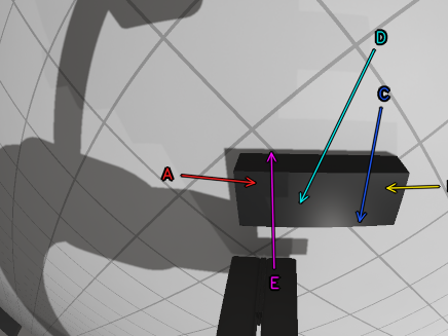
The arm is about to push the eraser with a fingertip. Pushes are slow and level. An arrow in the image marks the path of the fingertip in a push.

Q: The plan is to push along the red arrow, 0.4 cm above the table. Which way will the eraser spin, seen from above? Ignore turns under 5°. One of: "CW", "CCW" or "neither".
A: neither
